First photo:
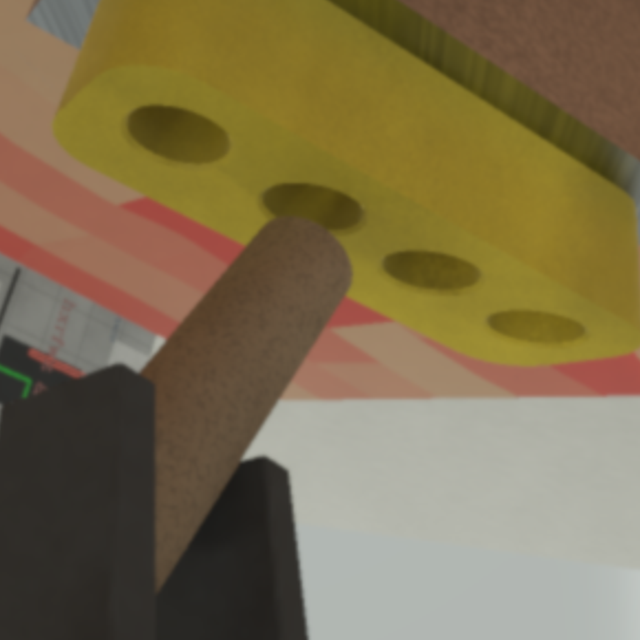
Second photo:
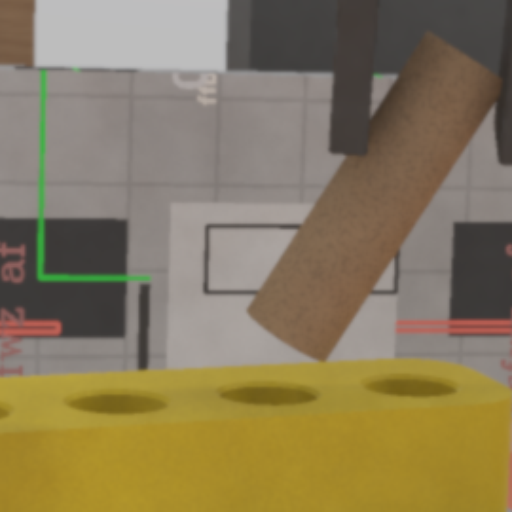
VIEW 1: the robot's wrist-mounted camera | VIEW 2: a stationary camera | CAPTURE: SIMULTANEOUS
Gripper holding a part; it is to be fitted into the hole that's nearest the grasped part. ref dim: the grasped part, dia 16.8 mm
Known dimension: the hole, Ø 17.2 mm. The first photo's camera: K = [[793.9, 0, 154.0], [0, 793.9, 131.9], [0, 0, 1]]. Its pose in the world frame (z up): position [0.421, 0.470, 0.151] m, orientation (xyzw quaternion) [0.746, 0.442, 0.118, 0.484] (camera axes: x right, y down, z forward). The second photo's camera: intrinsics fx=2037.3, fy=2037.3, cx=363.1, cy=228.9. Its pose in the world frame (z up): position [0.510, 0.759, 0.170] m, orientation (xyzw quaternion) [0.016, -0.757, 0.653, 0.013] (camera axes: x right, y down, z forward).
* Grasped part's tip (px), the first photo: (302,261)
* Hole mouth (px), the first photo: (311,211)
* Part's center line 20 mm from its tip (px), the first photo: (245,338)
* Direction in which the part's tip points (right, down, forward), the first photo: [0.54, -0.44, 0.72]
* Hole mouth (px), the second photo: (268,392)
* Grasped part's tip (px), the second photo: (286,335)
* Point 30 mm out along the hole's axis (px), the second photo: (274,226)
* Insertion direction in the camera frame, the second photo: [-0.04, 0.99, 0.15]
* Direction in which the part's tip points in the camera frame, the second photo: [-0.54, 0.83, 0.09]
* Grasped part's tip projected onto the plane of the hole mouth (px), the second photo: (284,395)
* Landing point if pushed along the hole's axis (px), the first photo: (312,202)
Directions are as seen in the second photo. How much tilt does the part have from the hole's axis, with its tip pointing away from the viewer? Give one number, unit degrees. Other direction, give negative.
-1
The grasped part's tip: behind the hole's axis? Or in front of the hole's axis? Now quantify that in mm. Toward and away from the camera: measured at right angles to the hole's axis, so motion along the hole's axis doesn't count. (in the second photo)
In front, 1.9 mm
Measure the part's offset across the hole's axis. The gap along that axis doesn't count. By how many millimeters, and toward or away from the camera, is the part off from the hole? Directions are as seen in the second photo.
1.9 mm toward the camera.
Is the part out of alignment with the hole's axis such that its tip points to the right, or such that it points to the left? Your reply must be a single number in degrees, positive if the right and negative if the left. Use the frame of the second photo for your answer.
-31
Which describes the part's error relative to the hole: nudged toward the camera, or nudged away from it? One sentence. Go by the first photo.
It's nudged toward the camera.
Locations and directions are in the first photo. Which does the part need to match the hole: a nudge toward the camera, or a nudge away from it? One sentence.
It needs a nudge away from the camera.
